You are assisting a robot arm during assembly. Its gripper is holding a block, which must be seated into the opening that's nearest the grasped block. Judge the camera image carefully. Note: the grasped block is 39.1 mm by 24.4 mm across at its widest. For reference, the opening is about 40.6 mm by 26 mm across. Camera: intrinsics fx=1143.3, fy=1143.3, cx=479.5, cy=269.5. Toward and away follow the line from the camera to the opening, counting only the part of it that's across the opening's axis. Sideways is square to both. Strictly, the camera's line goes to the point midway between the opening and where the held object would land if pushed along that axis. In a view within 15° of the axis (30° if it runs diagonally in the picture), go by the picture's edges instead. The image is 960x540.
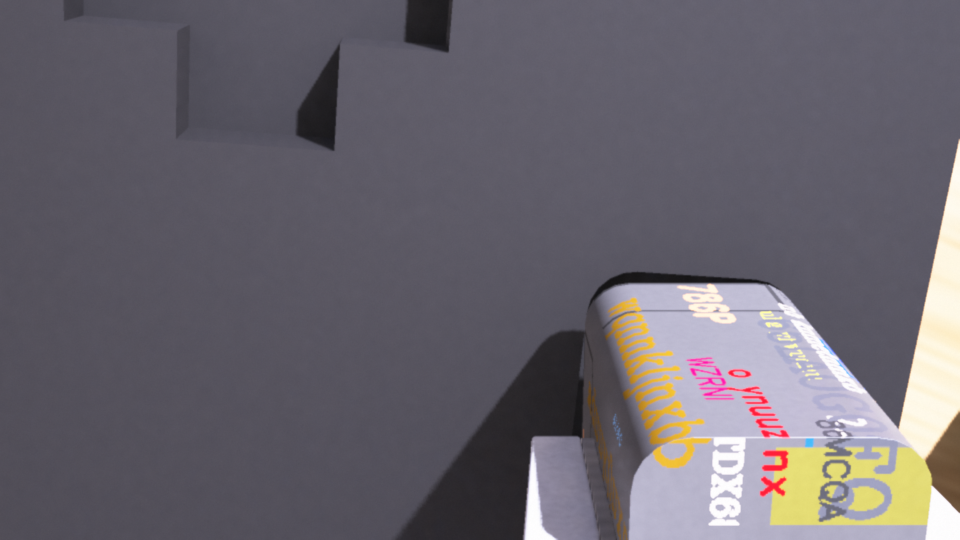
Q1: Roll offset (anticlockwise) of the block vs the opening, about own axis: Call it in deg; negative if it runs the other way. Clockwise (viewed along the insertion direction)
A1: 5
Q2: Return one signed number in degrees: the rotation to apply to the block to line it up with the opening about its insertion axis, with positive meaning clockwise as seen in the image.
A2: 5
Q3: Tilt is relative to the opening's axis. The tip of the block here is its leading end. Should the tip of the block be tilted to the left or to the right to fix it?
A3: The tip should be tilted to the left.
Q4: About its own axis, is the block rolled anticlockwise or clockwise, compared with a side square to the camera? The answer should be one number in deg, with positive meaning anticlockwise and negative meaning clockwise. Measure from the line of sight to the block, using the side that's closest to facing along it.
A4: -23
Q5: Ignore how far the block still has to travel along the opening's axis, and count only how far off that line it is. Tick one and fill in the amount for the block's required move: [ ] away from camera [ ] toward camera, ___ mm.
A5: Away from camera, 2.5 mm
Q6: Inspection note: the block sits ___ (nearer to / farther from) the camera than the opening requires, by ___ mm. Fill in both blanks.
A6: Nearer to, 2.5 mm
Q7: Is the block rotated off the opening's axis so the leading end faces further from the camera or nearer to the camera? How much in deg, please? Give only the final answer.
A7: Further, 2 degrees
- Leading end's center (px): (683, 439)
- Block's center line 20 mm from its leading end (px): (717, 522)
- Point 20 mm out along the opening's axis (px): (716, 504)
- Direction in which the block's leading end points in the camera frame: [0.00, -0.28, 0.96]
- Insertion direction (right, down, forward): [-0.07, -0.29, 0.95]
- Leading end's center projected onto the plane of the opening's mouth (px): (668, 411)
